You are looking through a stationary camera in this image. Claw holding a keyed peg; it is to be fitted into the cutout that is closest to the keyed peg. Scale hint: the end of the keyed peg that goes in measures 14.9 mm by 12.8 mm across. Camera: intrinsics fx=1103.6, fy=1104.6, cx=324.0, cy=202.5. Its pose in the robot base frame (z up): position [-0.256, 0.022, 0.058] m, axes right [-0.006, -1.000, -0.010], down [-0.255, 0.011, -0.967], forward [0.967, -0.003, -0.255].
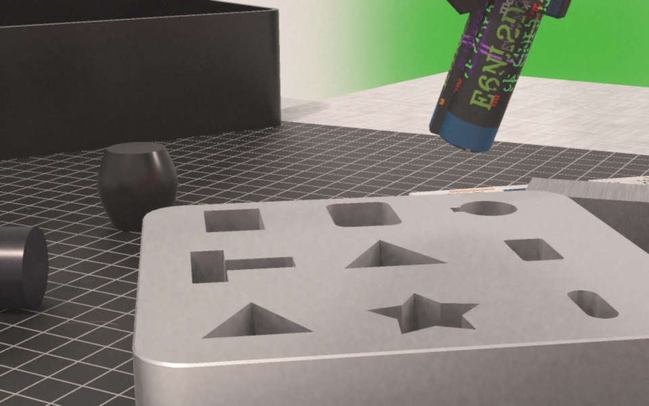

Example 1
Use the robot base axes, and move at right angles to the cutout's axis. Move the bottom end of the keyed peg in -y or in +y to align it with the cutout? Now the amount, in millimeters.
-y, 6 mm
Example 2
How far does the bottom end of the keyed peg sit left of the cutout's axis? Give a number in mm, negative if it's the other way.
6
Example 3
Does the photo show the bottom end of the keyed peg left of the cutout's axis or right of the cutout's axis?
Left
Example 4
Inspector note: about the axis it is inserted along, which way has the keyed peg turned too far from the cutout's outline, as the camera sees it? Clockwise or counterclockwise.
clockwise
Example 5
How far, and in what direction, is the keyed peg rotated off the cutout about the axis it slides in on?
9 degrees clockwise
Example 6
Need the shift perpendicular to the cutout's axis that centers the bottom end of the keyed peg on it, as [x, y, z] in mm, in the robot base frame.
[-0.8, -6.1, 0.0]
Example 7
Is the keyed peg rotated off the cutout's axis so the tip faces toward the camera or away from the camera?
Away
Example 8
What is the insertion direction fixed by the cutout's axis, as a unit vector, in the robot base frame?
[0.00, 0.00, -1.00]
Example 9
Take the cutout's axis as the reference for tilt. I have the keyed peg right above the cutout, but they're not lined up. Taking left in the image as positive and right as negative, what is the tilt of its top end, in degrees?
-19°
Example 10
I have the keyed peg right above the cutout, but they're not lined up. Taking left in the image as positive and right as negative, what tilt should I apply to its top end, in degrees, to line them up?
19°
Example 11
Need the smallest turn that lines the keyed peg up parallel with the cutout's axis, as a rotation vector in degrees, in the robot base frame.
[-17, 10, 0]
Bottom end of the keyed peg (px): (463,141)
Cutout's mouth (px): (488,208)
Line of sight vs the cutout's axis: 75 degrees
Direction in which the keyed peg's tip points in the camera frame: [-0.29, 0.87, 0.41]
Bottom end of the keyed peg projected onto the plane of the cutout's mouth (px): (461,207)
